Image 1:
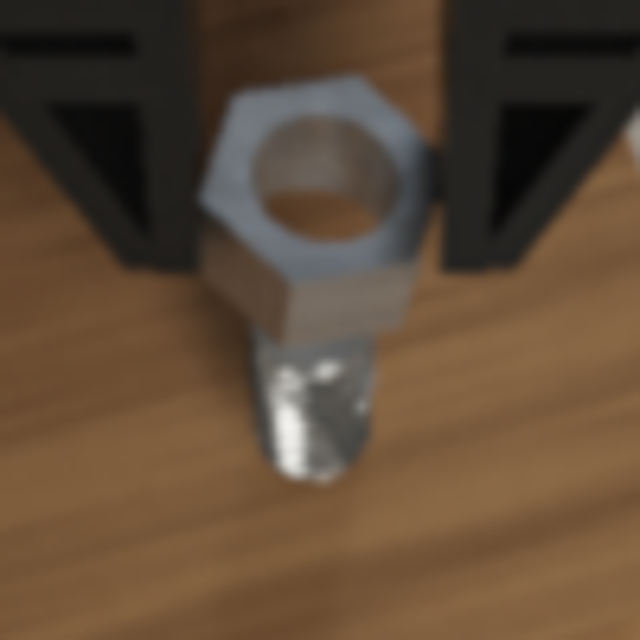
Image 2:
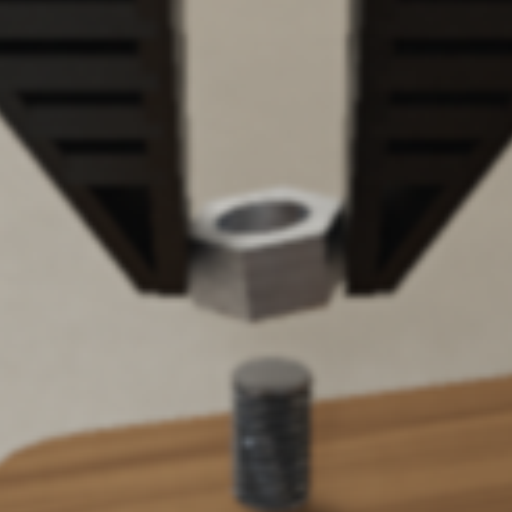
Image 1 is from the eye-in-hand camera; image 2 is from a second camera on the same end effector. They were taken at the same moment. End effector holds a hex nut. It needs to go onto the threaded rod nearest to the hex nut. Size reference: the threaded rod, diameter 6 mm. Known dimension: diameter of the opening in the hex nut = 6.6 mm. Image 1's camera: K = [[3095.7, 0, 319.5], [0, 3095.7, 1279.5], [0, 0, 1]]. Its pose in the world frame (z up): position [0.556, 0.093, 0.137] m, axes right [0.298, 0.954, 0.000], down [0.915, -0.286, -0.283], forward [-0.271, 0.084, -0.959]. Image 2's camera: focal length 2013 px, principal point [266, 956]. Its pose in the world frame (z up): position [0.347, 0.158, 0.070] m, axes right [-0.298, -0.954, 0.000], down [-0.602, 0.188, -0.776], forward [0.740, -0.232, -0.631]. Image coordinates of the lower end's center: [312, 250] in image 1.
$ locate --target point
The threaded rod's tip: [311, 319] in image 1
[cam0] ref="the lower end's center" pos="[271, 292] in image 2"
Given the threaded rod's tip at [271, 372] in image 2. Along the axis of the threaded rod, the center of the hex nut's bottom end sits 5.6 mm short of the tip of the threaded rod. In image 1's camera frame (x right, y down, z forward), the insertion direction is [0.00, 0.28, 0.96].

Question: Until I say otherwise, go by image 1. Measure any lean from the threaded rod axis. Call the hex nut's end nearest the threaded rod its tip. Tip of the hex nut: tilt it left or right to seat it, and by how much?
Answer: Right by 6.2°
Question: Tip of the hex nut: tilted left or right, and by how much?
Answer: Left by 6.2°
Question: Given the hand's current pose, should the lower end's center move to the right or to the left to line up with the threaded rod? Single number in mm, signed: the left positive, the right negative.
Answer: 0
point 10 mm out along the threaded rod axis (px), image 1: [311, 185]
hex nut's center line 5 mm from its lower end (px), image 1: [325, 180]
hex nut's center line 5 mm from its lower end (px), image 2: [263, 218]
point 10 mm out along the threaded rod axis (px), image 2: [272, 228]
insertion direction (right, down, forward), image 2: [0.00, 0.78, 0.63]
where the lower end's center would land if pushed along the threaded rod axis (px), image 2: [270, 371]
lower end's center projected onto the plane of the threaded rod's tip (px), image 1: [313, 323]
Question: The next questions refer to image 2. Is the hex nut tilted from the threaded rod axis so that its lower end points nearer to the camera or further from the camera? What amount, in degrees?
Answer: further, 0.3°
